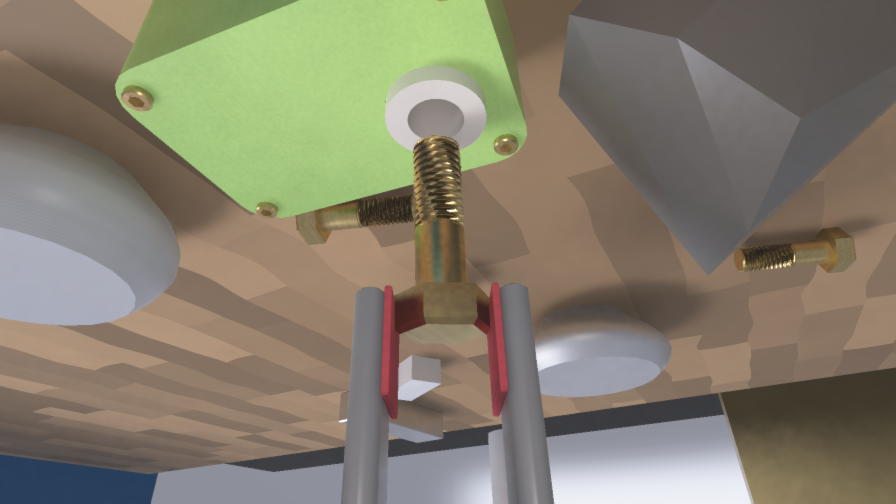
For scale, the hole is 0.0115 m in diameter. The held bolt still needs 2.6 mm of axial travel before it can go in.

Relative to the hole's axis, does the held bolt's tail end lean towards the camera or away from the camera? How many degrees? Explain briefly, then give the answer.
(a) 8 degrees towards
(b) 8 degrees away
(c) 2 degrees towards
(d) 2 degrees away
Tip at (436, 148)
30 mm back along its center line: (441, 283)
If it were straight, that would be at (439, 274)
The difference has a component of 10.9 px away from the camera
At about 2.62 px/mm, that's 10.9 / 2.62 = 4.2 mm
Its tail end leans asin(4.2 / 30) = 8° that way, so its tip points towards the camera
Final answer: b
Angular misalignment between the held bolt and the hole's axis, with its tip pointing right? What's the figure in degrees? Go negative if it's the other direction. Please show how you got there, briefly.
Tip at (436, 148)
30 mm back along its center line: (441, 283)
If it were straight, that would be at (439, 274)
The difference has a component of 1.9 px right
At about 5.52 px/mm, that's 1.9 / 5.52 = 0.3 mm
Its tail end leans asin(0.3 / 30) = 1° that way, so its tip points left
Final answer: -1
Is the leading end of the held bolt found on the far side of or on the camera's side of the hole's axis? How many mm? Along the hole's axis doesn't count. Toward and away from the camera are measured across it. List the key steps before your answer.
Tip at (436, 148), hole at (435, 120)
Gap along the axis ≈ 2.6 mm
Pushed straight in, it lands at (436, 138)
Its miss has a component of 18.2 px away from the camera
Scale that way ≈ 3.51 px/mm
Offset = 18.2 / 3.51 = 5.2 mm
Final answer: Far side, 5.2 mm
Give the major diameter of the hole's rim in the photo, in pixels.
57 px
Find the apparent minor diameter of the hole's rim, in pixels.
42 px
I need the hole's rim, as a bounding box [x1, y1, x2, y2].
[407, 98, 464, 140]
